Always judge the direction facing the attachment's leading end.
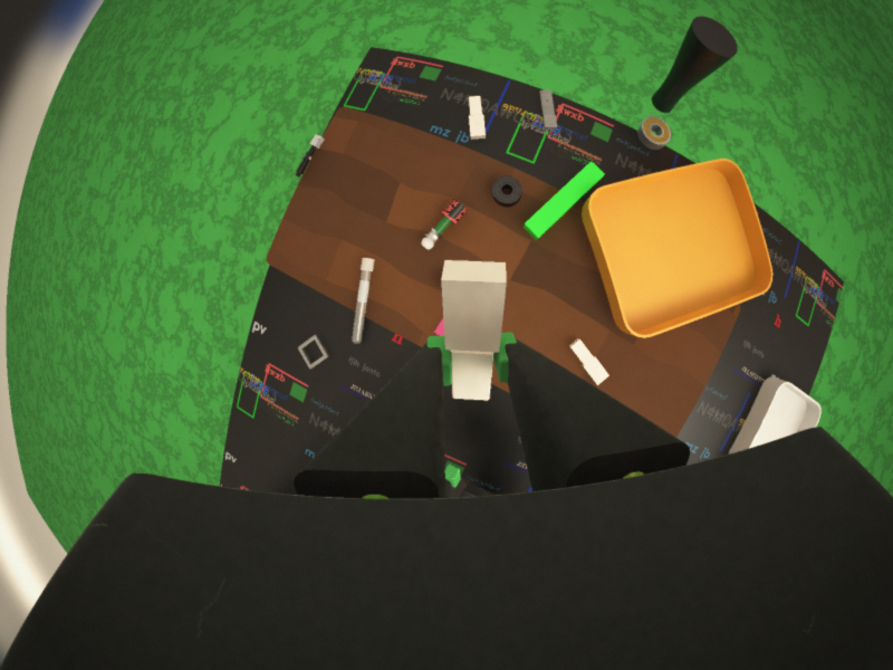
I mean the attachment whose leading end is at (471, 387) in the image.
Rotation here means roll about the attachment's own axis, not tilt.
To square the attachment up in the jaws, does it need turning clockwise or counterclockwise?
Clockwise
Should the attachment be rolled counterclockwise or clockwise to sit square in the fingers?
Clockwise
